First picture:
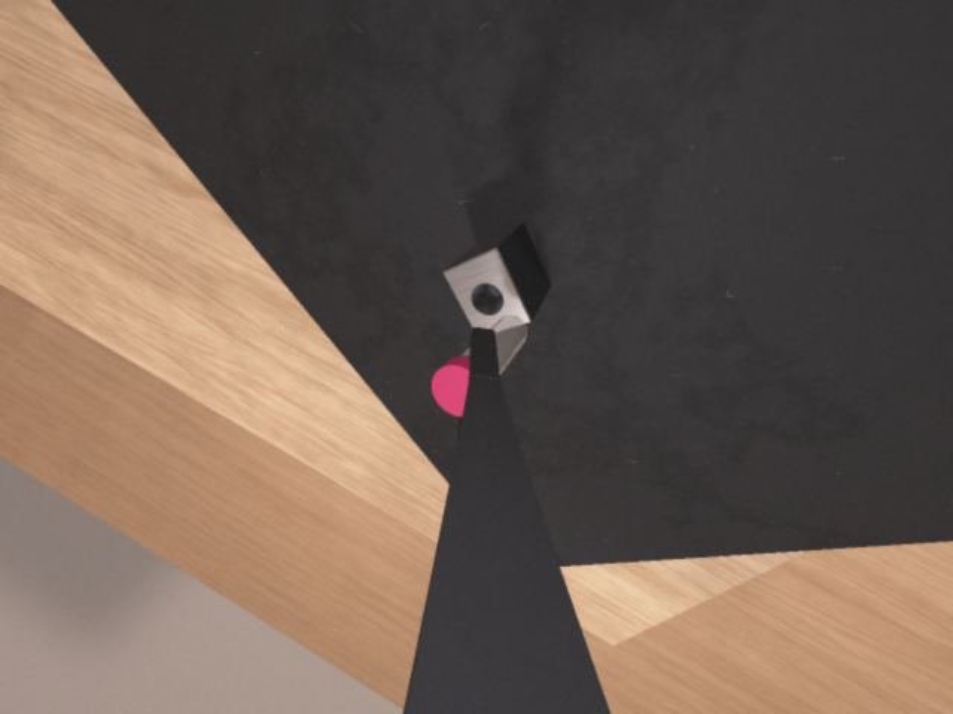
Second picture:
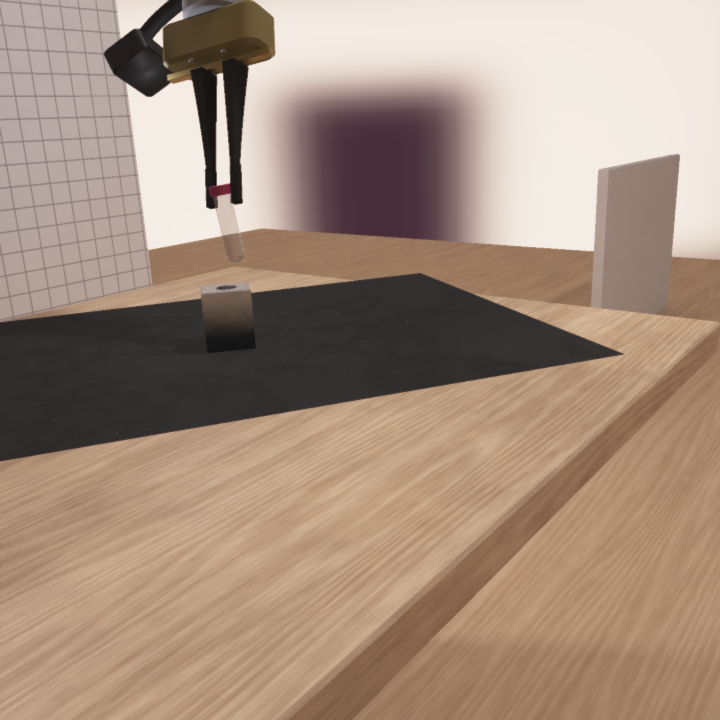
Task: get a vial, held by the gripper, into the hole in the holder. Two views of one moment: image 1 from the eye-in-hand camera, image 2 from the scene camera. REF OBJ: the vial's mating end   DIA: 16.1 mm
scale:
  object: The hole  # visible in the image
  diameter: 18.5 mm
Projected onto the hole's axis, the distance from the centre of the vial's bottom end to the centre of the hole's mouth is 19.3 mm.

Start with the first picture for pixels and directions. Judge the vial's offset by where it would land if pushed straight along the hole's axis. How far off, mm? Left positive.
-20.7 mm
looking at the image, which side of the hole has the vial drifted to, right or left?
right
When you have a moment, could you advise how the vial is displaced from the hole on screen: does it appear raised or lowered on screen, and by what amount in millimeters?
Lowered, 3.1 mm
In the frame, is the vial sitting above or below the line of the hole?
Below
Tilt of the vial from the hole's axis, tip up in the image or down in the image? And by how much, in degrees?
down, 8°
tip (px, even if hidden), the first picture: (514, 327)
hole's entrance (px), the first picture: (487, 299)
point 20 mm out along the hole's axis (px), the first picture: (474, 315)
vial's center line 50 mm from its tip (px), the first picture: (477, 368)
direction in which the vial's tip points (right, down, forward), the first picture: [0.36, -0.38, 0.85]
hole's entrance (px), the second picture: (226, 287)
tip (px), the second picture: (237, 261)
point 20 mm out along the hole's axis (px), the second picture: (224, 265)
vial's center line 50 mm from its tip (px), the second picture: (224, 206)
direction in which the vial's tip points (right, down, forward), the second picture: [0.18, 0.94, 0.28]
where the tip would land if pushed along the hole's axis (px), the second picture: (239, 282)
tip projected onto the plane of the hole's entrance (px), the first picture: (524, 310)
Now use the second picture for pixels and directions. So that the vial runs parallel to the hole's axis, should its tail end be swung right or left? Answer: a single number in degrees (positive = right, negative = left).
8
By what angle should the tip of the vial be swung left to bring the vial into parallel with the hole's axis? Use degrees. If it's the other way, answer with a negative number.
8
